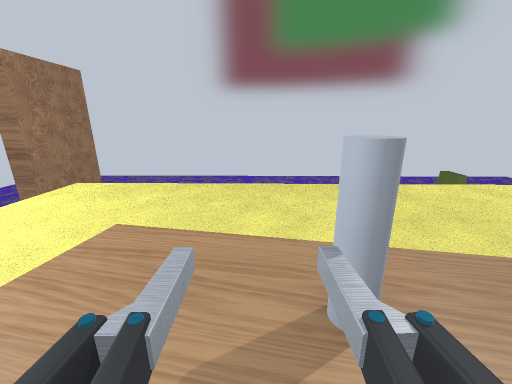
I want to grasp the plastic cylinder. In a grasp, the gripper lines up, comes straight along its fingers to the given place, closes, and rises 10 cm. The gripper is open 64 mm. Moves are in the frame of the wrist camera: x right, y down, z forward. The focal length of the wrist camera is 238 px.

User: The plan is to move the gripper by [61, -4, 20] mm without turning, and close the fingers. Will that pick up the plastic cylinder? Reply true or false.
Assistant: true

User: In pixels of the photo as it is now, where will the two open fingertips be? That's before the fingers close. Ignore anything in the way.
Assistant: [303, 243] and [409, 242]

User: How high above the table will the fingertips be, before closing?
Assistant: 57 mm
